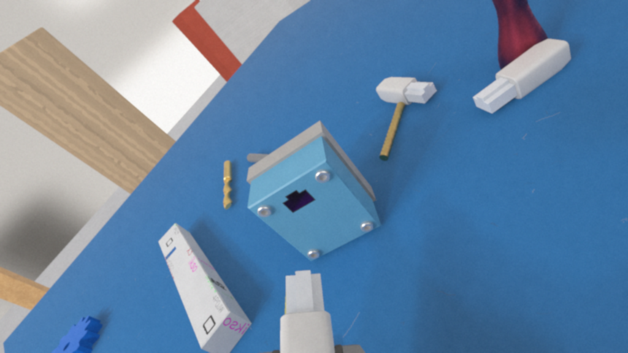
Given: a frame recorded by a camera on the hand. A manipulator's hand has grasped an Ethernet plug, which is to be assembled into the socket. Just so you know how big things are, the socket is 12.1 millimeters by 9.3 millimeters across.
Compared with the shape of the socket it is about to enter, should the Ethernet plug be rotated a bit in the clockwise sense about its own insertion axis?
No
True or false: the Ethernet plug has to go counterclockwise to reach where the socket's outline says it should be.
True.
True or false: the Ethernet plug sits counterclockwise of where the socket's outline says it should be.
False.
